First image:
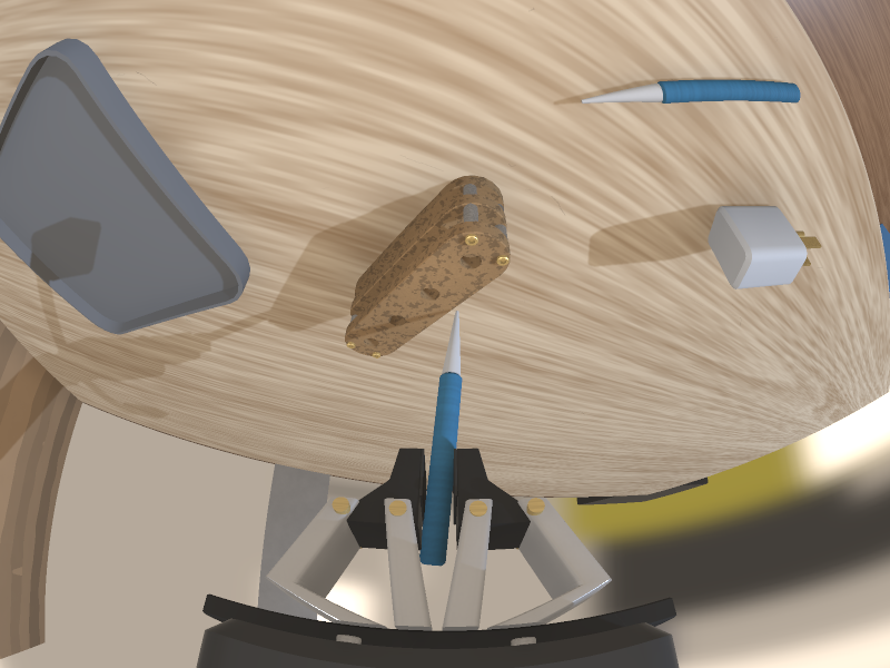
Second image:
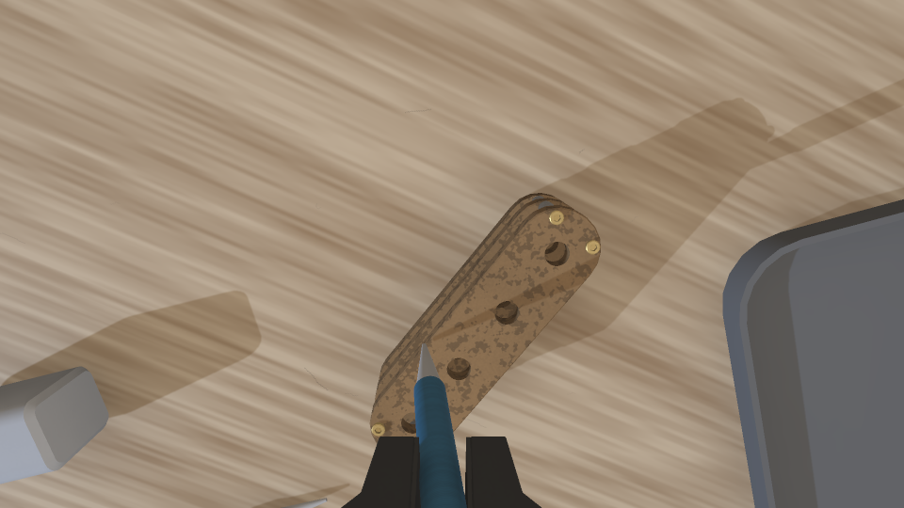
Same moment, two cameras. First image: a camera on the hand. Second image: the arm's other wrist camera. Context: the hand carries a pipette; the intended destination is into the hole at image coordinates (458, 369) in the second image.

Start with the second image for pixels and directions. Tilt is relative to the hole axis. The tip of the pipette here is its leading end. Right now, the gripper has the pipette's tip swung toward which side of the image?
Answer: Left
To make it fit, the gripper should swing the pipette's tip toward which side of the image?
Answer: Right
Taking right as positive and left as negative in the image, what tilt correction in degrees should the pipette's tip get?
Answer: 4°
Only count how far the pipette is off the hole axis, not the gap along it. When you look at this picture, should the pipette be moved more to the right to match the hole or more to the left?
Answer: right
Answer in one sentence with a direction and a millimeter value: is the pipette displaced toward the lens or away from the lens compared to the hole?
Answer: It is displaced 8.8 mm toward the lens.
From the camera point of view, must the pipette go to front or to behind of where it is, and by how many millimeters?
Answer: To behind, 8.8 mm
